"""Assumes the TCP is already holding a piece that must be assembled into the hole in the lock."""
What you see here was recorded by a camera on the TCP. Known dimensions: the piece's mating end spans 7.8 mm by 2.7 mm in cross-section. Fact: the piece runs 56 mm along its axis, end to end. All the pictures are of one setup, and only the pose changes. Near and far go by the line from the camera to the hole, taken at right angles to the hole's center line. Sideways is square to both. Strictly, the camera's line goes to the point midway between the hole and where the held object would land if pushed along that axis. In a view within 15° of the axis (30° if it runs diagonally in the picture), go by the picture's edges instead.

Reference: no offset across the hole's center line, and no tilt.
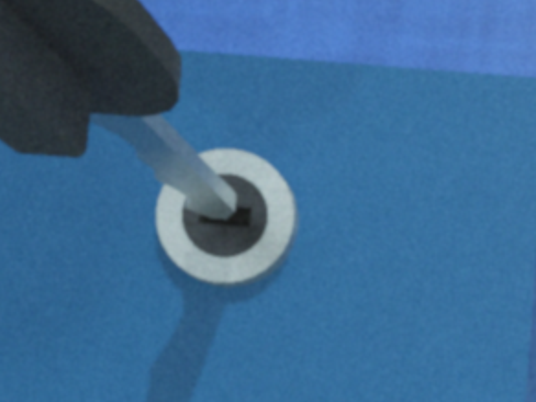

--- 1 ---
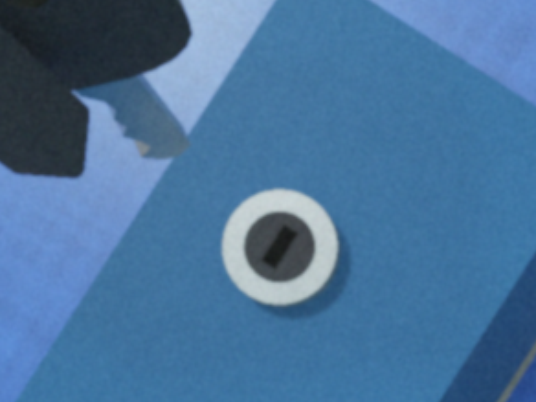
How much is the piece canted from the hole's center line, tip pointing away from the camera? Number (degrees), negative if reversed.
16

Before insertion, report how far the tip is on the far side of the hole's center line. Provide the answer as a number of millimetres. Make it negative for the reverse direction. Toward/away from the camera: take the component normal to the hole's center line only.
6
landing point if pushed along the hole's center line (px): [255, 227]

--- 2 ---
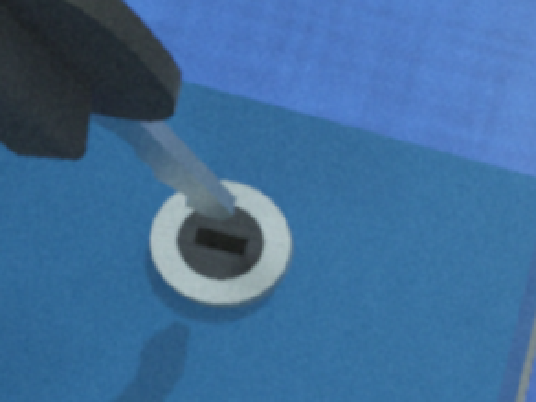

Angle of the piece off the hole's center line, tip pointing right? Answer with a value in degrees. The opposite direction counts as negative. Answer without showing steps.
10

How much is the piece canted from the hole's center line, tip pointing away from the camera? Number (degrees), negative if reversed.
1
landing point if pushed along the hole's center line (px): [236, 238]

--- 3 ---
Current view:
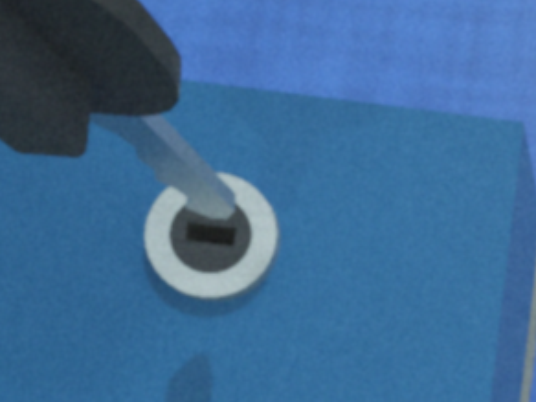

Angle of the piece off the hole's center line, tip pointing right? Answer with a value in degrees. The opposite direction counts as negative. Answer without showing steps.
2

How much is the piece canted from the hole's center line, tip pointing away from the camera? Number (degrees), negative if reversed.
0

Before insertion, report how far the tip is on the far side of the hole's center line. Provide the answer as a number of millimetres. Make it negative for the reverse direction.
-5
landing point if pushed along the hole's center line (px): [248, 241]

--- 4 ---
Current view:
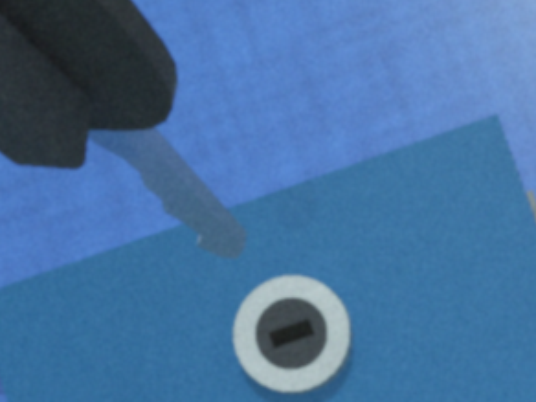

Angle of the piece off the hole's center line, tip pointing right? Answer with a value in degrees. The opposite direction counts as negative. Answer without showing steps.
2

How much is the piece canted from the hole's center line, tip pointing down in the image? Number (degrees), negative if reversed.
9

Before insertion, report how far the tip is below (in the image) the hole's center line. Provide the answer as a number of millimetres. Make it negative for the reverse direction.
-5
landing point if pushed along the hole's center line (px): [303, 308]

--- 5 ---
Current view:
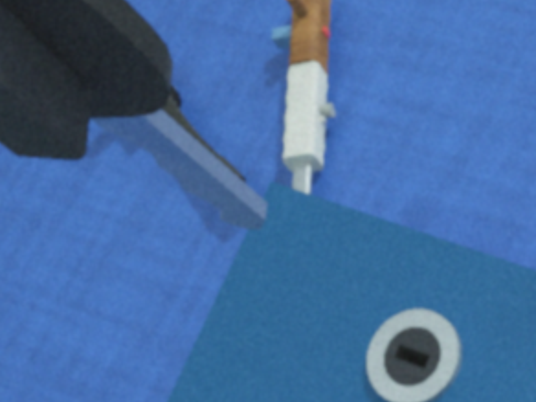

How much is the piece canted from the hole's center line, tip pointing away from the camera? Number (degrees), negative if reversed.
5

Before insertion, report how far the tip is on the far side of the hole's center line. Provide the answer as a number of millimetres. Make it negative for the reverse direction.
-3
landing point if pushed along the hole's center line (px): [423, 360]

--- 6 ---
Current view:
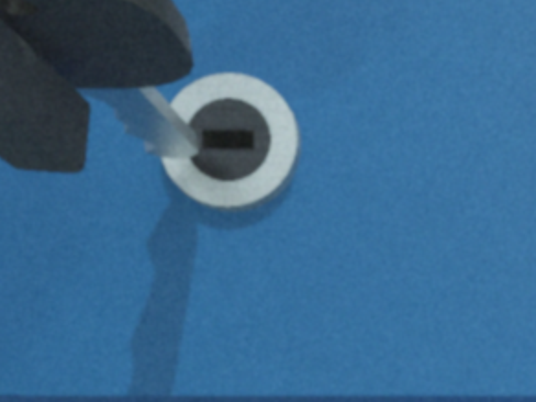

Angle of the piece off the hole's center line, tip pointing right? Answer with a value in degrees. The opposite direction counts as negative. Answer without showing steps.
0

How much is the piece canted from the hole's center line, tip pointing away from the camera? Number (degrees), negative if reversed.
15
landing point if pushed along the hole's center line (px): [184, 157]

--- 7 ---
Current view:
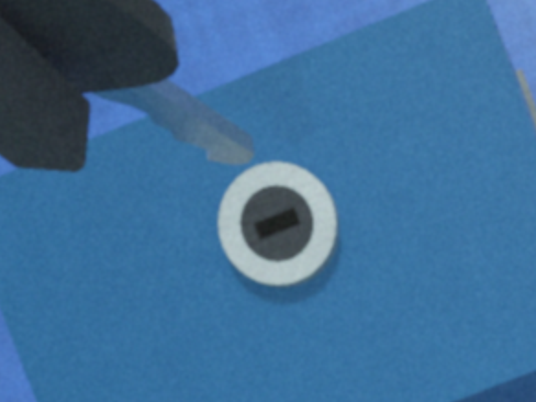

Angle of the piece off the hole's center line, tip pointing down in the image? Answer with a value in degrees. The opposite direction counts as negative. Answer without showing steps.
-5

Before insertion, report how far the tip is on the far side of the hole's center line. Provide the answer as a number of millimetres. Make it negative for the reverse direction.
-2
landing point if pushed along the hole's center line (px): [302, 206]
